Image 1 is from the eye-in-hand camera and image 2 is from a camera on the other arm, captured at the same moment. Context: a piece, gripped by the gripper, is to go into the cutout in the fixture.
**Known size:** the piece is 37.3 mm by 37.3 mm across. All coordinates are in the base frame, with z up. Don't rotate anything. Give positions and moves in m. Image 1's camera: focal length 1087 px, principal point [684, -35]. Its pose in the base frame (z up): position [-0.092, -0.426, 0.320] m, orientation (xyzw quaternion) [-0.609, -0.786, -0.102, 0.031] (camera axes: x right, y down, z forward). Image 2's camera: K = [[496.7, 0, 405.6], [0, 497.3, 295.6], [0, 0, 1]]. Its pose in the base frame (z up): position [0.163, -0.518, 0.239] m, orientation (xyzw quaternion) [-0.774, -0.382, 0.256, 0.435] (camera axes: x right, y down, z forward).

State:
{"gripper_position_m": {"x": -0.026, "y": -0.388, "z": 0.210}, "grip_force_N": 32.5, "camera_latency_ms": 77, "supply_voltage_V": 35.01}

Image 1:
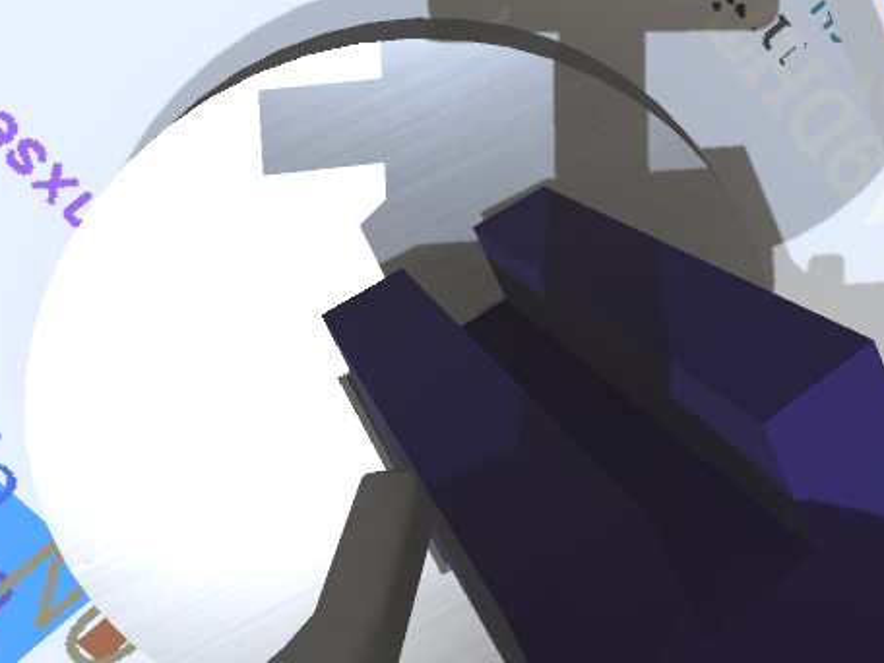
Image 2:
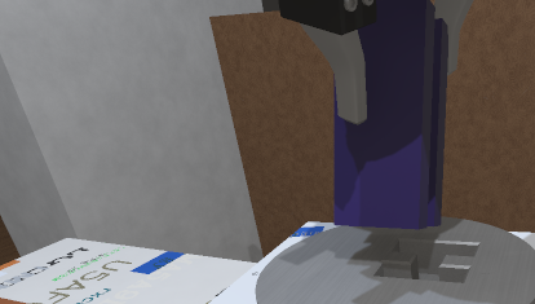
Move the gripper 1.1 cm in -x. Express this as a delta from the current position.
{"x": -0.011, "y": 0.000, "z": 0.000}
